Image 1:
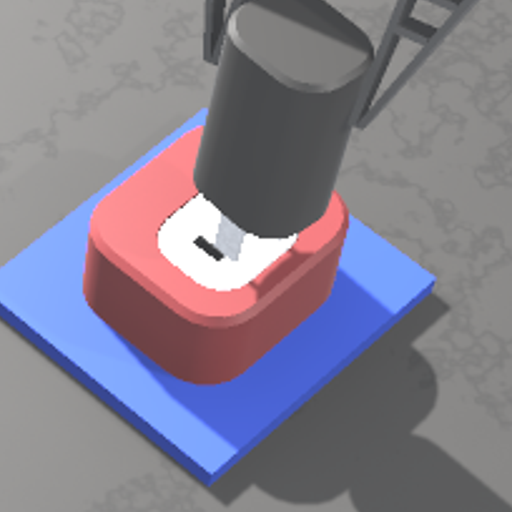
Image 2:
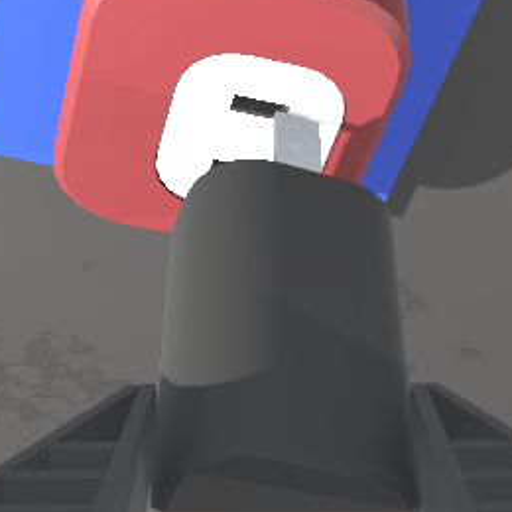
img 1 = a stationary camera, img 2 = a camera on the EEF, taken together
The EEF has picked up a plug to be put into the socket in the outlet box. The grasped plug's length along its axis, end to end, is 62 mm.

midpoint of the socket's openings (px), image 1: (228, 232)
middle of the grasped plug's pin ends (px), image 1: (246, 240)
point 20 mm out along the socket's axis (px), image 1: (240, 174)
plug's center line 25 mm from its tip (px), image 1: (267, 161)
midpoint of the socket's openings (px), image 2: (248, 140)
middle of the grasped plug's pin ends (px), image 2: (280, 152)
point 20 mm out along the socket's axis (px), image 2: (243, 246)
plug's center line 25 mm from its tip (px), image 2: (281, 279)
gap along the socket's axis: 1.4 mm
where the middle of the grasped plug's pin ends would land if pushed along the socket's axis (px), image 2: (281, 145)
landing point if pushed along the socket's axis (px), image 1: (245, 244)
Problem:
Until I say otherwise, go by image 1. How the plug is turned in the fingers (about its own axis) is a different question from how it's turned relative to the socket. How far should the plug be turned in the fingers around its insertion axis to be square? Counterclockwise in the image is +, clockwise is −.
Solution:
19.9°
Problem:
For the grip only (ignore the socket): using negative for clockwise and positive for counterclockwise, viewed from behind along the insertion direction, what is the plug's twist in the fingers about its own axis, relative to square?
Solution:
-19.9°
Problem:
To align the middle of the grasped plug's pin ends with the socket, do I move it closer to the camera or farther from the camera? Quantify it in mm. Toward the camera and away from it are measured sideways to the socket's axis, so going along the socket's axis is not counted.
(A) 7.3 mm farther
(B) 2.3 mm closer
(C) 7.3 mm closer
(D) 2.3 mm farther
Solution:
D
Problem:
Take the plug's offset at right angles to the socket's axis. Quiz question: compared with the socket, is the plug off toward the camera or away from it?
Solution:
Toward it
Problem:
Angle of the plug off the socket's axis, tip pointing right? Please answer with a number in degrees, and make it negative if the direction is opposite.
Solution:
-2.1
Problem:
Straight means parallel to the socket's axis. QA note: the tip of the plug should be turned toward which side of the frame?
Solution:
Right
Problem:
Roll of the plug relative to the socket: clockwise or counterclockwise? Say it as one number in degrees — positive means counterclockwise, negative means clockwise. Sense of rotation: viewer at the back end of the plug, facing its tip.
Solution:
-4.3
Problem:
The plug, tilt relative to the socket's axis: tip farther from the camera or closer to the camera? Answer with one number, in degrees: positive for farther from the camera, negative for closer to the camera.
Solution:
-3.7
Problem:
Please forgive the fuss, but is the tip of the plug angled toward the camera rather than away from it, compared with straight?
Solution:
Yes
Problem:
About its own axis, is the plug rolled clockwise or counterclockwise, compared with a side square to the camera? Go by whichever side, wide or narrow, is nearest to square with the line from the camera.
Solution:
clockwise
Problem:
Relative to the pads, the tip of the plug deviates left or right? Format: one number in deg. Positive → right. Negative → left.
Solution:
0.0
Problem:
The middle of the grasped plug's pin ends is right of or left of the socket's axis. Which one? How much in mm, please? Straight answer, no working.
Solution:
4.1 mm right
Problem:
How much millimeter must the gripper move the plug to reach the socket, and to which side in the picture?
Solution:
4.1 mm to the left
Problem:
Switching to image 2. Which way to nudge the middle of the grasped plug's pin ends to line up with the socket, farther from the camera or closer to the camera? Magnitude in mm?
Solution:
0.8 mm closer
